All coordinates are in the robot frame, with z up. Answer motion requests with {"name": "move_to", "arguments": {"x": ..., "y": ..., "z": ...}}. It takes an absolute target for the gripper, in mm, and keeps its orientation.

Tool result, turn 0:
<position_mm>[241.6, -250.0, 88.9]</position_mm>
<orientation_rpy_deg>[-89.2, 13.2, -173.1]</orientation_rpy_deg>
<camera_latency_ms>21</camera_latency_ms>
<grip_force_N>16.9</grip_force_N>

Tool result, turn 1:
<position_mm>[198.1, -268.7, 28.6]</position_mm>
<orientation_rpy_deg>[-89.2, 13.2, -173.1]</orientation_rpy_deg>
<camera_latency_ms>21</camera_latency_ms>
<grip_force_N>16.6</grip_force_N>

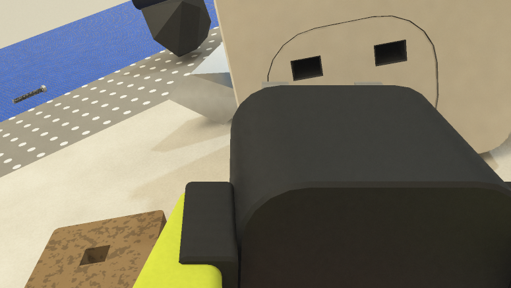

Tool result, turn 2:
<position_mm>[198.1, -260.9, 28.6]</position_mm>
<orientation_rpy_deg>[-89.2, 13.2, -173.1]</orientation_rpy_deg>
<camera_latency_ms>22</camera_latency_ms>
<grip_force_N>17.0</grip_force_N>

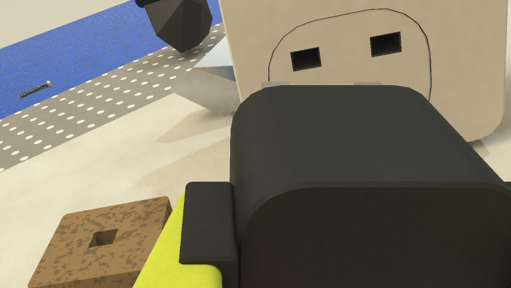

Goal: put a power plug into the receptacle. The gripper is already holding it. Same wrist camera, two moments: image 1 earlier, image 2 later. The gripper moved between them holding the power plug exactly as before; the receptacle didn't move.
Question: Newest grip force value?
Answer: 17.0 N
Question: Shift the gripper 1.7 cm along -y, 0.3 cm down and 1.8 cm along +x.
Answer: {"name": "move_to", "arguments": {"x": 216.1, "y": -277.9, "z": 25.6}}
